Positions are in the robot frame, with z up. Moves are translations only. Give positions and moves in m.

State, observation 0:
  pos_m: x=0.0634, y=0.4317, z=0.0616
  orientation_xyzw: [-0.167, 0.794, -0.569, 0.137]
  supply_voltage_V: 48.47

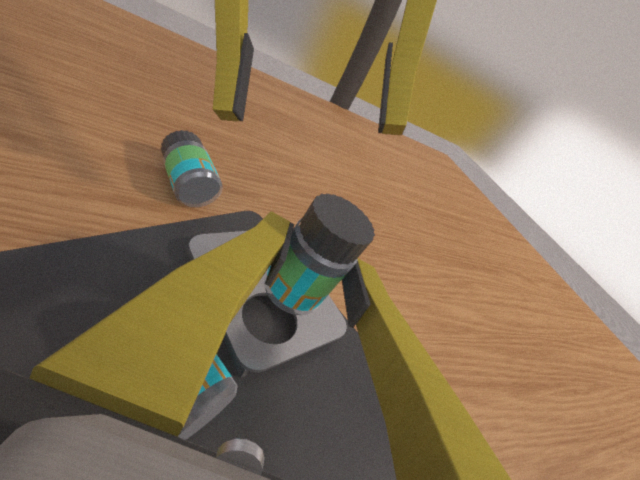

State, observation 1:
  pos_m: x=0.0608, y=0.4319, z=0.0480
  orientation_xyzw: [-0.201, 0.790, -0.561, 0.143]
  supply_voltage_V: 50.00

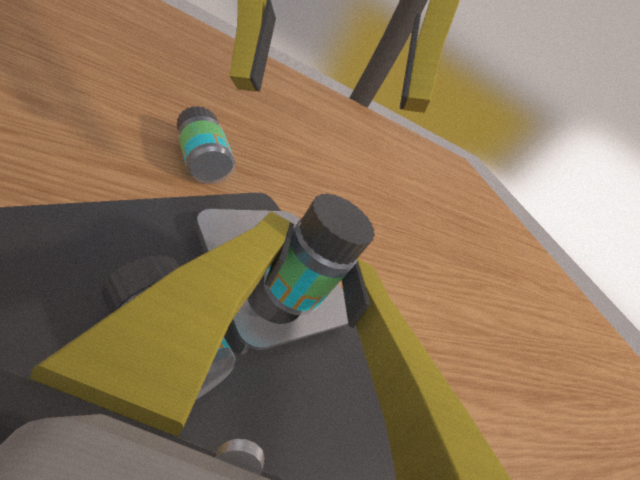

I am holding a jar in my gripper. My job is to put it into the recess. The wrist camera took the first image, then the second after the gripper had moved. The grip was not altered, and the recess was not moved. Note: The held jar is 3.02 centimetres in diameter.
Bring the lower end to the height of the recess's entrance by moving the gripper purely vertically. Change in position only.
x=0.0000, y=0.0000, z=-0.0118
